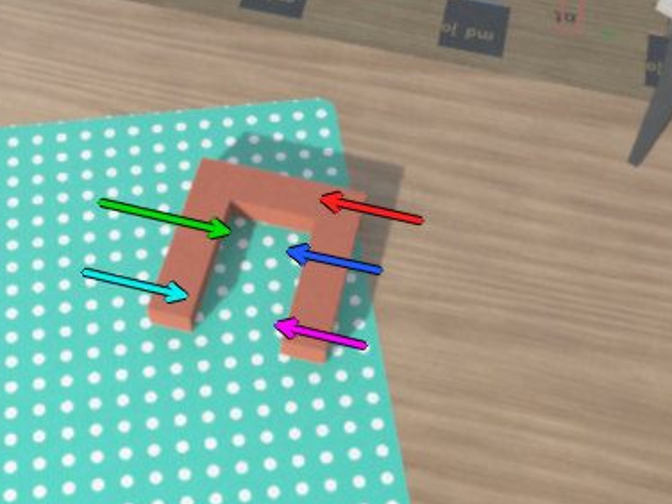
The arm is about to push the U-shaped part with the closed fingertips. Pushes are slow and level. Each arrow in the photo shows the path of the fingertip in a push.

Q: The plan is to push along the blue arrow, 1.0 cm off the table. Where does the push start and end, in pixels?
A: From [379, 270] to [291, 251]

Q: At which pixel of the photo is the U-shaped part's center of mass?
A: [264, 245]

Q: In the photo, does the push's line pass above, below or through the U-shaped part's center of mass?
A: Through it

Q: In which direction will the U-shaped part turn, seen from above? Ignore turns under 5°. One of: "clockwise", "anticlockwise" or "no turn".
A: no turn
